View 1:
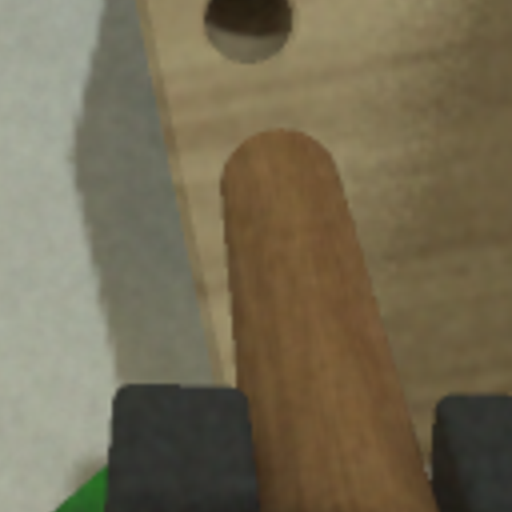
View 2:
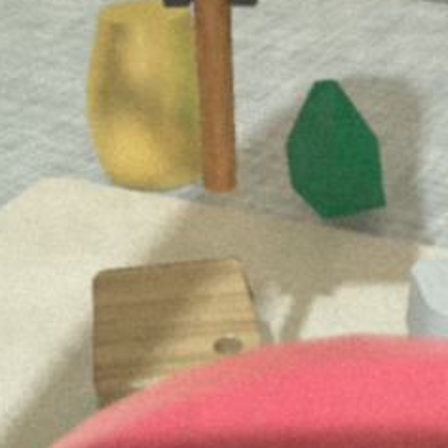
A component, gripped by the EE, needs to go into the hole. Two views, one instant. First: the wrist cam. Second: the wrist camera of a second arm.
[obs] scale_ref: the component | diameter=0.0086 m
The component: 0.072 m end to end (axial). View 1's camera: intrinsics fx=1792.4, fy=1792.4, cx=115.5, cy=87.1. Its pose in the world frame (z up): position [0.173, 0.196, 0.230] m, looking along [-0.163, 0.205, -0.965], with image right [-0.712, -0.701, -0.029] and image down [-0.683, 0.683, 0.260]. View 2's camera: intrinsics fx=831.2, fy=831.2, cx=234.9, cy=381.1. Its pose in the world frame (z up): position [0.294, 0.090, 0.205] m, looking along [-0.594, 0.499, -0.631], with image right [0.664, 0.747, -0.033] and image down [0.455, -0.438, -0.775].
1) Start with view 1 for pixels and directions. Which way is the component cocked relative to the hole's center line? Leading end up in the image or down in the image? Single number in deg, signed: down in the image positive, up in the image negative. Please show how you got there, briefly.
Leading end at (280, 186)
30 mm back along its center line: (311, 355)
If it were straight, that would be at (312, 356)
The difference has a component of 0.4 px up in the image
At about 16.77 px/mm, that's 0.4 / 16.77 = 0.0 mm
Its rear end leans asin(0.0 / 30) = 0° that way
Final answer: 0
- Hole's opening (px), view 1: (248, 22)
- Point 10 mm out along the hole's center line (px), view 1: (253, 46)
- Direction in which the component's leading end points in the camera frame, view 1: [0.03, -0.26, 0.97]
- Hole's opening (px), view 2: (228, 344)
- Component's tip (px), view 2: (220, 185)
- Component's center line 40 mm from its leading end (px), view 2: (213, 25)
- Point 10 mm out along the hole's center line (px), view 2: (226, 317)
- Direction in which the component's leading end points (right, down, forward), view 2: [0.03, 0.77, 0.63]
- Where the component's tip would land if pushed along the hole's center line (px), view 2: (228, 344)
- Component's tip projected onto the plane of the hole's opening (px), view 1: (249, 22)
